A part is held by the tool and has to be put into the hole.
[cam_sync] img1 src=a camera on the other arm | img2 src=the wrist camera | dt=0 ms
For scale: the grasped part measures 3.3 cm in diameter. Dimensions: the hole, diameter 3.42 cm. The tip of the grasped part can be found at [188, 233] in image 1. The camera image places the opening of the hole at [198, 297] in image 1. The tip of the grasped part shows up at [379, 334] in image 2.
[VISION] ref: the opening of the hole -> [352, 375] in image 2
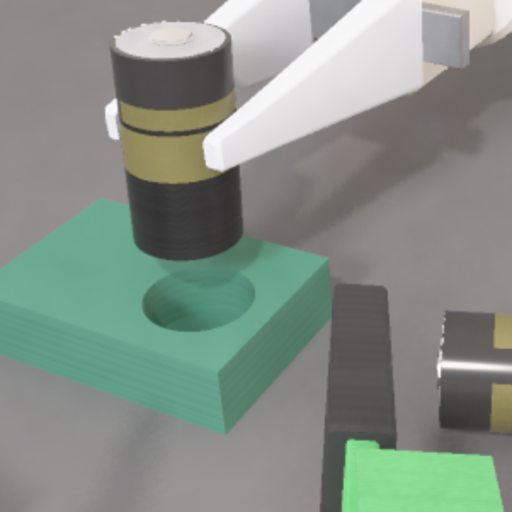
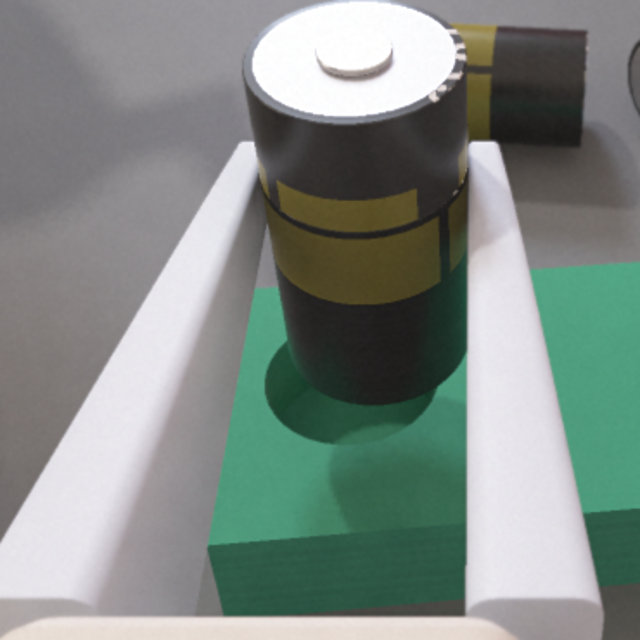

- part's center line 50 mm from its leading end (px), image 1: [174, 77]
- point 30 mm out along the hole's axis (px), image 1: [187, 212]
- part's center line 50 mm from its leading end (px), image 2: [360, 115]
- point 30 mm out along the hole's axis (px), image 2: [341, 261]
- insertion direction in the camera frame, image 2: [0.00, 0.79, 0.61]
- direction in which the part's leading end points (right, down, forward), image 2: [0.01, 0.76, 0.65]
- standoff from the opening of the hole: 17.5 mm
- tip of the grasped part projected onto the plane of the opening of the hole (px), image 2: [384, 399]
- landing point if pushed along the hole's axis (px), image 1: [195, 281]

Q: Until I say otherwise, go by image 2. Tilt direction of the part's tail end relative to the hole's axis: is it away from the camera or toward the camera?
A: toward

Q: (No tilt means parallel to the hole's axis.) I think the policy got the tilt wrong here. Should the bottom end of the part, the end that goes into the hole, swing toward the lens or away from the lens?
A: toward

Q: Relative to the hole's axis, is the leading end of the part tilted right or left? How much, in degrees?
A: right, 0.6°

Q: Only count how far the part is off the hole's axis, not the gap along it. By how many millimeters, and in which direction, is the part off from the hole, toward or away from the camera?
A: 7.0 mm toward the camera
